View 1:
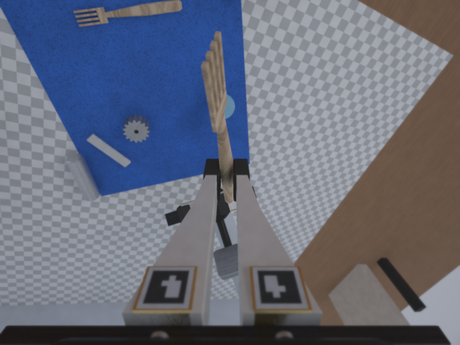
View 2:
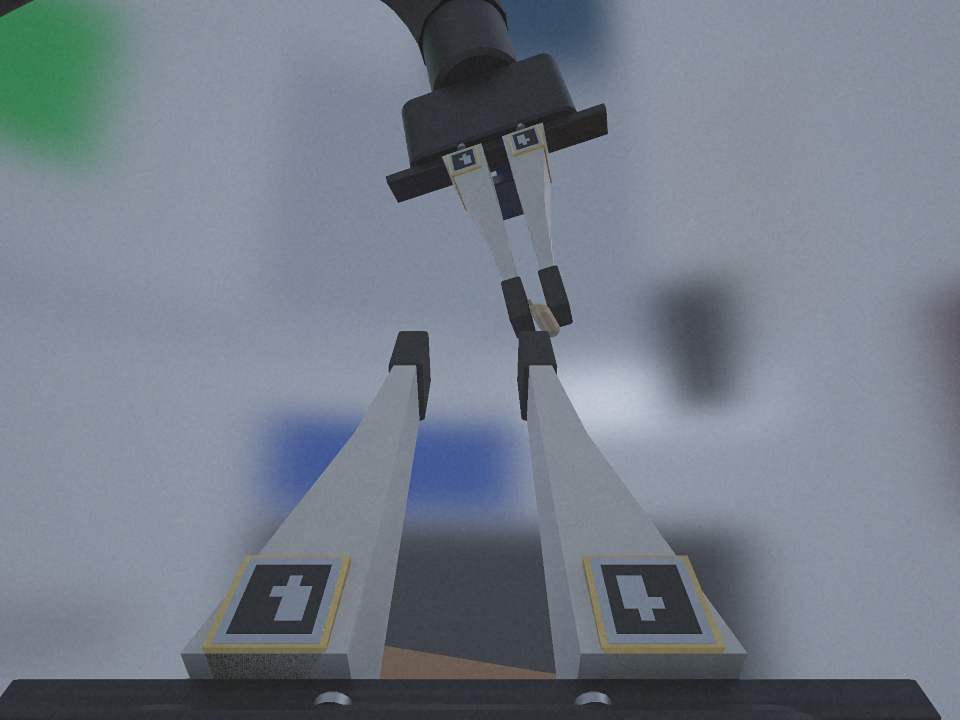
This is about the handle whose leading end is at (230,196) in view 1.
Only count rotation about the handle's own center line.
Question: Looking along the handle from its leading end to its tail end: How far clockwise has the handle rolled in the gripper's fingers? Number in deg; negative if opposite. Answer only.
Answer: -14
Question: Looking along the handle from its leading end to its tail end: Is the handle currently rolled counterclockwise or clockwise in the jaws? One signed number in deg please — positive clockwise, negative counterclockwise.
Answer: -14
